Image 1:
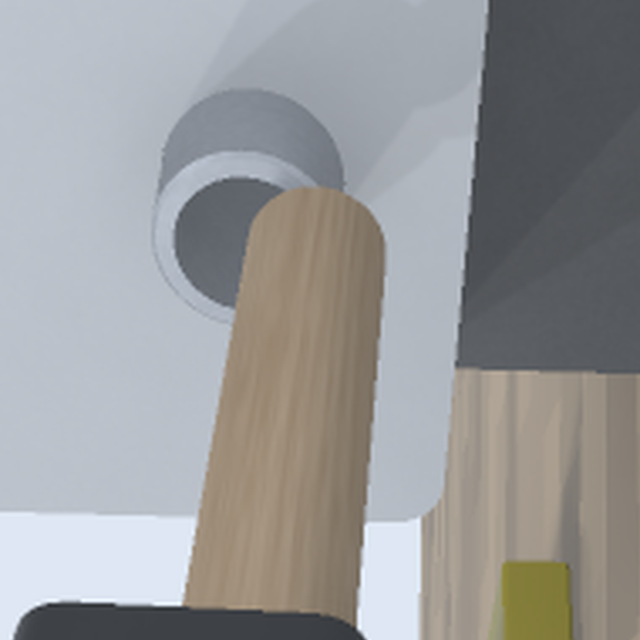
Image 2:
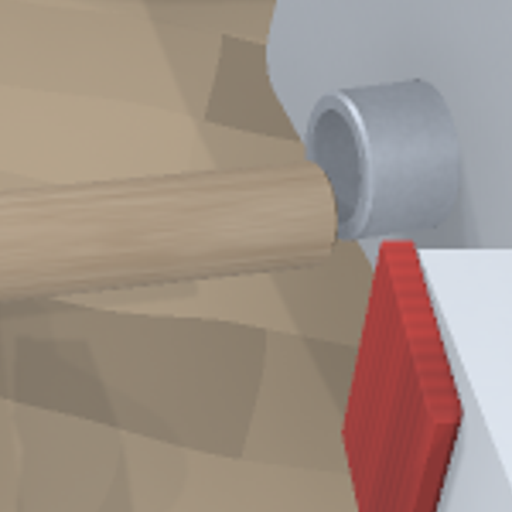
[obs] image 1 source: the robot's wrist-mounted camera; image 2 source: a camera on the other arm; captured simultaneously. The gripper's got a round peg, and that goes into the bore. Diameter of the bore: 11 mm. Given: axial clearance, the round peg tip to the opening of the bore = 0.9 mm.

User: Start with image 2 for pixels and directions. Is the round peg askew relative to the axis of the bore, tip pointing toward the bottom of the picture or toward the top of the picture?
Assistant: Down
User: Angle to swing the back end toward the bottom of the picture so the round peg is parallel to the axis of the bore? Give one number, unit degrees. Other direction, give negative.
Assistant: 2
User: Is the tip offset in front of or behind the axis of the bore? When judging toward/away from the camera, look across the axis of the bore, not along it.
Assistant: Behind
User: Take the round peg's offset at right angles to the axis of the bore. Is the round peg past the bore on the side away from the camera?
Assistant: Yes
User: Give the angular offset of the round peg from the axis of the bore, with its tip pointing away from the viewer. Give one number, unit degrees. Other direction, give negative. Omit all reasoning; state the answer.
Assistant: 1
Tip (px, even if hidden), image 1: [317, 247]
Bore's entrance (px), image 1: [245, 246]
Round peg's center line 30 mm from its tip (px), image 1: [281, 525]
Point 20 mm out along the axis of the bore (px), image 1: [227, 415]
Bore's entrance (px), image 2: [335, 166]
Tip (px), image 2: [317, 213]
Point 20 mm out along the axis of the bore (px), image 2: [138, 195]
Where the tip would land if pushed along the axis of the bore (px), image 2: [325, 212]
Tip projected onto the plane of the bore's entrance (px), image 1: [318, 241]
